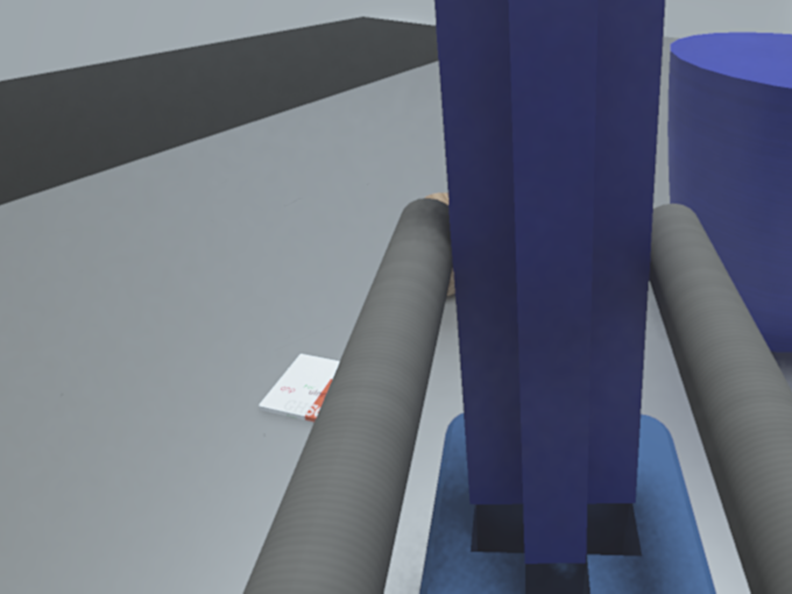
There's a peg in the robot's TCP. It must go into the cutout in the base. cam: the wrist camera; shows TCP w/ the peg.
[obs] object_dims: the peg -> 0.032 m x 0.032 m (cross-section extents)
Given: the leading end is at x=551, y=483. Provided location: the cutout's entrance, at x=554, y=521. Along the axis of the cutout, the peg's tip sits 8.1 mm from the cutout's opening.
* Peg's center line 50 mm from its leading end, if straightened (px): x=564, y=282
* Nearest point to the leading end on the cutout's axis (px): x=556, y=495
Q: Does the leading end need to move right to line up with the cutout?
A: Yes
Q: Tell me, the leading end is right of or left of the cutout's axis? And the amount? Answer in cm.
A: Left, 0.1 cm
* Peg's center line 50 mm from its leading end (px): x=550, y=266
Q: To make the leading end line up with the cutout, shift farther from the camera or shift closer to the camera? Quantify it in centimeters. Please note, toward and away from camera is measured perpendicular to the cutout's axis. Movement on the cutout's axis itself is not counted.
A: Closer, 0.2 cm
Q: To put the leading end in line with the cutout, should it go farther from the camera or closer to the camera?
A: Closer
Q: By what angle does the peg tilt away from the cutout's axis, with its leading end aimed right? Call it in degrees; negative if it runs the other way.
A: 3
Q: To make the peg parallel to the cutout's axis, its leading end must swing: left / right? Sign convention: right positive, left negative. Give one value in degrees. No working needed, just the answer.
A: -3
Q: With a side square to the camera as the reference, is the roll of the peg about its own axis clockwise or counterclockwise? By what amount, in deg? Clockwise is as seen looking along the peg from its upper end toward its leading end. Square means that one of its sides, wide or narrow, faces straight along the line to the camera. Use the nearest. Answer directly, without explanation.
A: Counterclockwise, 2°
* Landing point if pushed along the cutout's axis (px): x=549, y=509
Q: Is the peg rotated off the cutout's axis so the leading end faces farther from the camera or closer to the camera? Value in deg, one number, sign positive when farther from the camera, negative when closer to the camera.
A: -5
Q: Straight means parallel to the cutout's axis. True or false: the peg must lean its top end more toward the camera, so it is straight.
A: True
